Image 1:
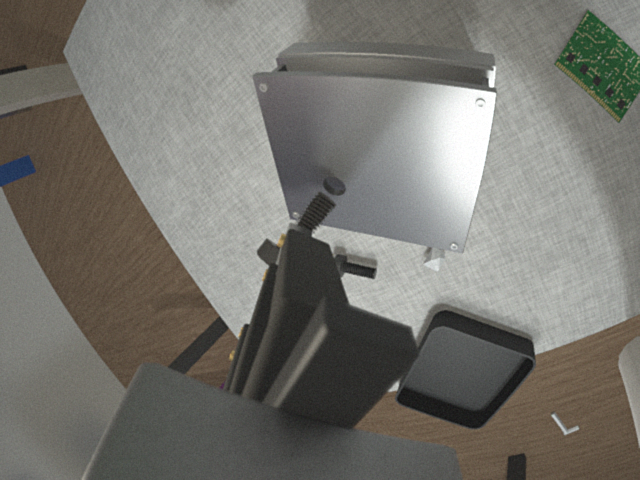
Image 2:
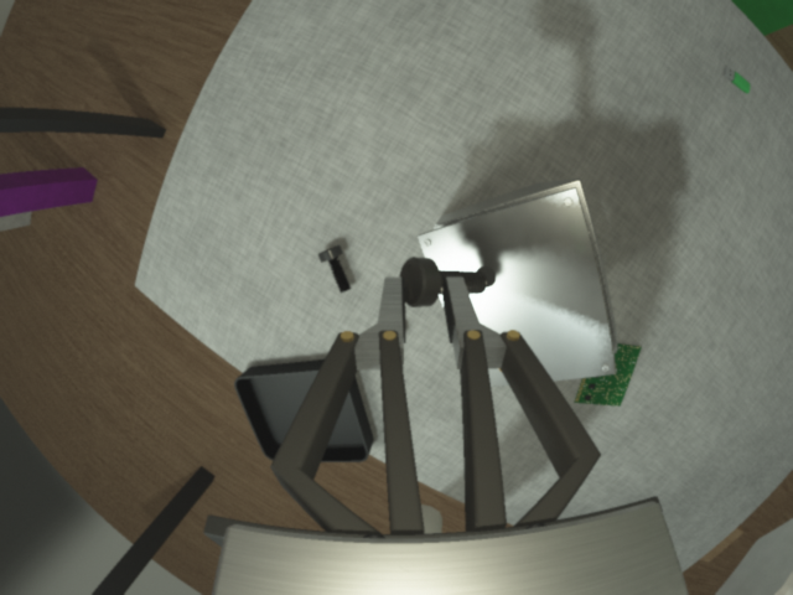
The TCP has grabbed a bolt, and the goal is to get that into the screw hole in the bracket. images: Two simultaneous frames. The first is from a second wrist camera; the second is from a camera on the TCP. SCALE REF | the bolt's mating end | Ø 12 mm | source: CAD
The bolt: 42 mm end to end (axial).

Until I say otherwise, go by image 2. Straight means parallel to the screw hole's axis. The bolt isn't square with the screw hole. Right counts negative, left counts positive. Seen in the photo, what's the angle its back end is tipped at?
32.6°

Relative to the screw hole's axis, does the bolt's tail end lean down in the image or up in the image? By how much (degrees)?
11.2 degrees up

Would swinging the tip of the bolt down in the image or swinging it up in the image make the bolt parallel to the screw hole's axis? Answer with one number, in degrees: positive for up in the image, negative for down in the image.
11.2
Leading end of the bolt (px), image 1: (327, 198)
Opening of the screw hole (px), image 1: (334, 186)
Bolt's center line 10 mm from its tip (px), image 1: (314, 214)
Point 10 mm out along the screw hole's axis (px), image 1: (327, 199)
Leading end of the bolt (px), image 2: (480, 282)
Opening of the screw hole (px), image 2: (485, 276)
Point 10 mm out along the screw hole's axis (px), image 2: (479, 283)
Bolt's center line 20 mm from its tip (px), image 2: (449, 282)
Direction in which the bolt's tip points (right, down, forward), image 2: [0.88, -0.02, 0.48]
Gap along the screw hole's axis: 9.4 mm
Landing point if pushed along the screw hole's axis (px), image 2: (485, 276)
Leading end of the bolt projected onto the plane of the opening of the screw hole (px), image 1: (334, 186)
